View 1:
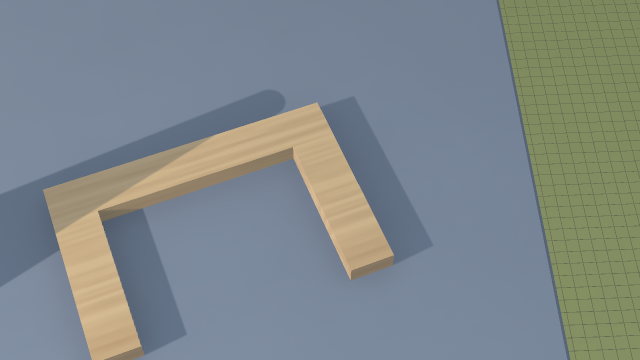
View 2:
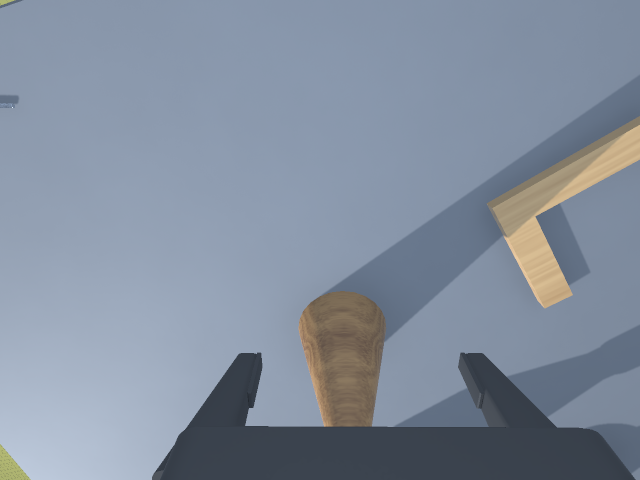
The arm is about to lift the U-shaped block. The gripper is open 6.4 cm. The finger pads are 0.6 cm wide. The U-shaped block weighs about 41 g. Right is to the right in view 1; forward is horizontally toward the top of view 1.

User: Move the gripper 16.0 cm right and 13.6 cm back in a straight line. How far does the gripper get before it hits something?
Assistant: All the way
